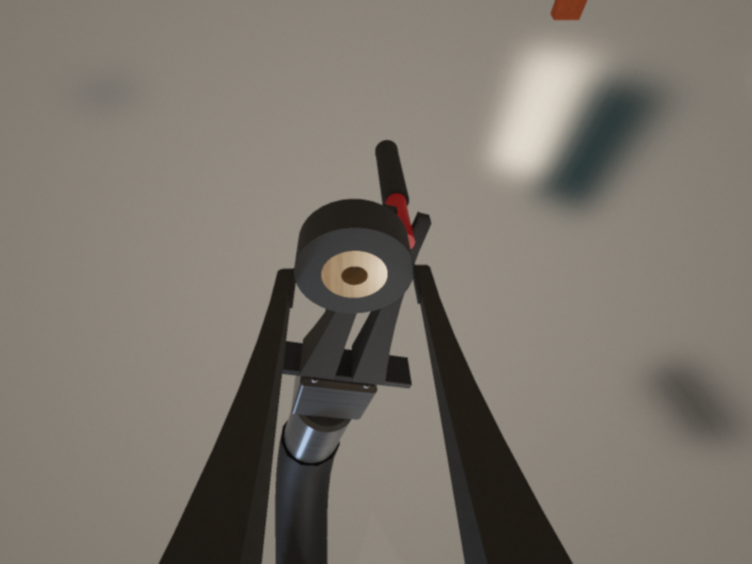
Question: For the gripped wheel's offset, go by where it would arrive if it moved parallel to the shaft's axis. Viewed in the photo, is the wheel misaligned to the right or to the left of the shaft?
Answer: Left

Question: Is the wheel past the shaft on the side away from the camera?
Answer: No

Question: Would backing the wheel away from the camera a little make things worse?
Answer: No
